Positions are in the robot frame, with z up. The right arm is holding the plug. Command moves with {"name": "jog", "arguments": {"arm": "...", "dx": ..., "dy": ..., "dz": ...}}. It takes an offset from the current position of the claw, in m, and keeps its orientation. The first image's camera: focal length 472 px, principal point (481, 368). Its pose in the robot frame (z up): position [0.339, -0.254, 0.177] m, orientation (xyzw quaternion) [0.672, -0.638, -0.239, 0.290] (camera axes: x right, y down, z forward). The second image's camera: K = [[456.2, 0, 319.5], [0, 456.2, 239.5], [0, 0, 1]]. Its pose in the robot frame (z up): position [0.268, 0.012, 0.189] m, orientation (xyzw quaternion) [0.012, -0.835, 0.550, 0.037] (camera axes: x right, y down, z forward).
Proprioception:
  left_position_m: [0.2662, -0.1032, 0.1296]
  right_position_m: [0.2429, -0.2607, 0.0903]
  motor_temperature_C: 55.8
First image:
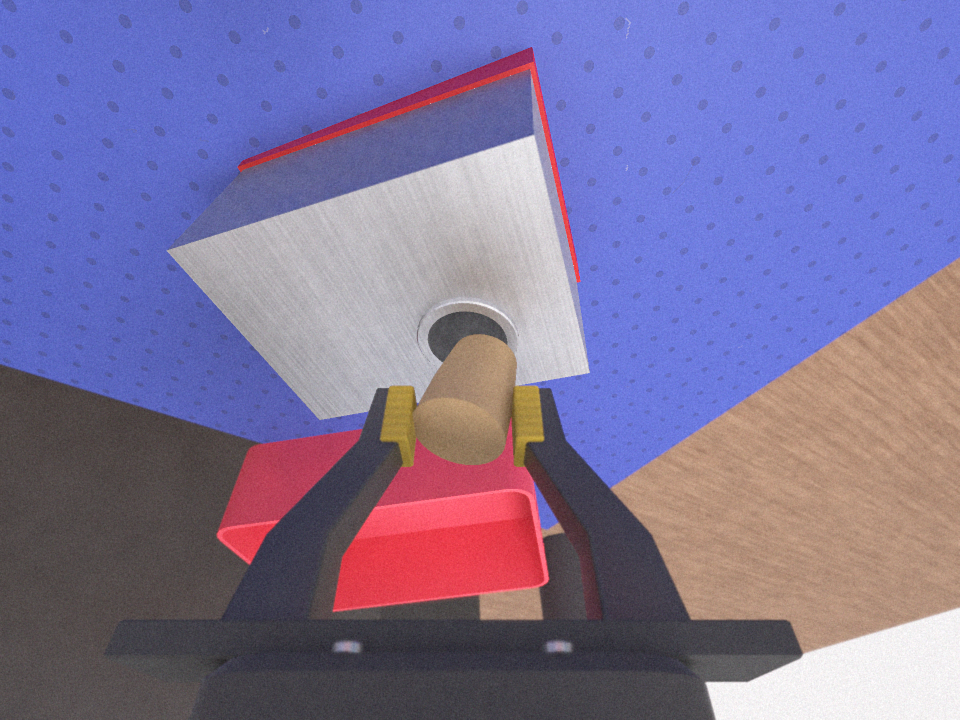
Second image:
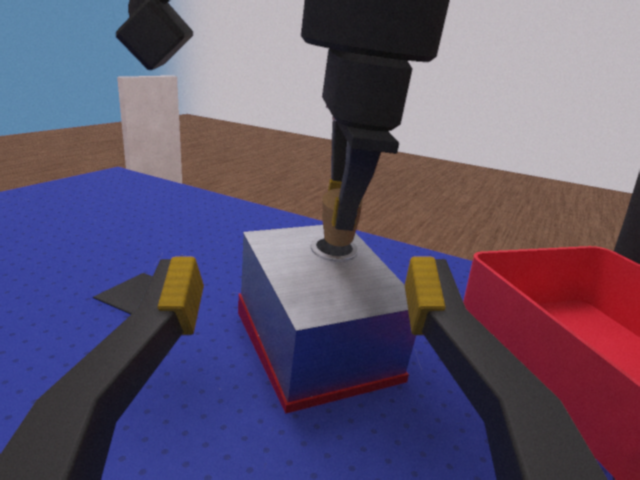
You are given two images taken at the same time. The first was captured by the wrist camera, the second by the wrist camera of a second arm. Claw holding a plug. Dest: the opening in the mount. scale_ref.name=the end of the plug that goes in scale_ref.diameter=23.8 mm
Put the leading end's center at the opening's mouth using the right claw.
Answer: {"name": "jog", "arguments": {"arm": "right", "dx": 0.0028, "dy": 0.0052, "dz": -0.0052}}
